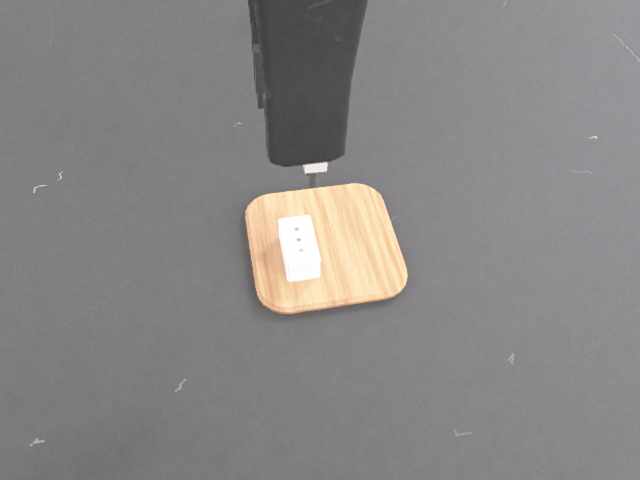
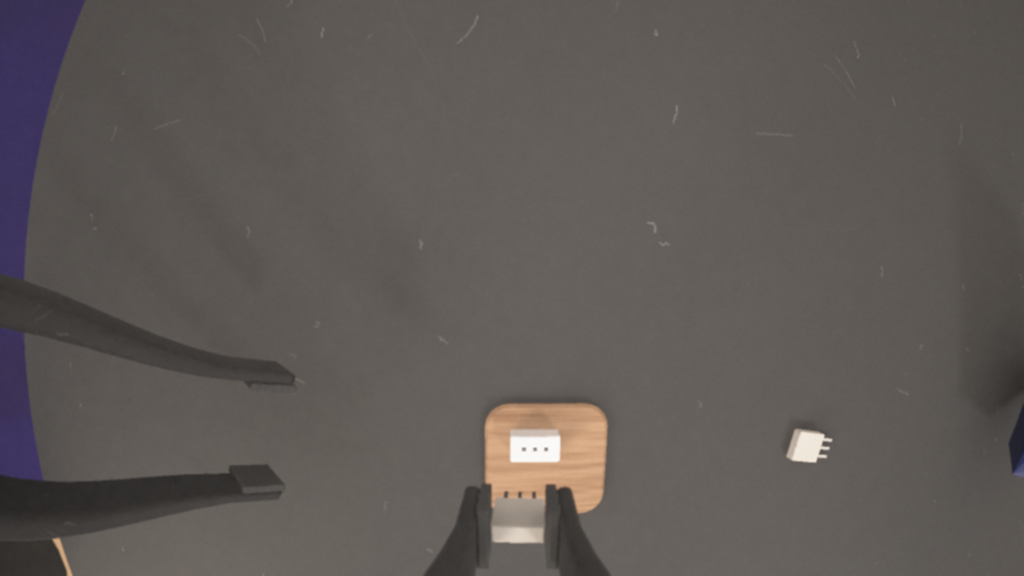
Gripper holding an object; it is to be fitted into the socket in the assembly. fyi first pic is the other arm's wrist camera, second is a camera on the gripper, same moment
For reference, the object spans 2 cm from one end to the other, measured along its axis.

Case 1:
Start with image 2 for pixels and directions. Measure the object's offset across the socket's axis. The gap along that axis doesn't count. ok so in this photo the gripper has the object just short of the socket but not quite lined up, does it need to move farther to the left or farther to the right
farther to the right
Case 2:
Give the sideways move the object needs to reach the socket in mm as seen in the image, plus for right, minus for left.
+4.7 mm
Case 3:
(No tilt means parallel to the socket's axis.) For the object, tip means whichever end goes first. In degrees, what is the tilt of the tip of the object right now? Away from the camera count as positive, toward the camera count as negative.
-2°
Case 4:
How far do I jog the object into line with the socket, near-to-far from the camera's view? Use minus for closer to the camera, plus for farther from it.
-1.1 mm
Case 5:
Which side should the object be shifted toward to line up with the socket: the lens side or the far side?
the lens side
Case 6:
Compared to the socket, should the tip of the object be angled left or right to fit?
Left.
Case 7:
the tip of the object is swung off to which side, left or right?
right
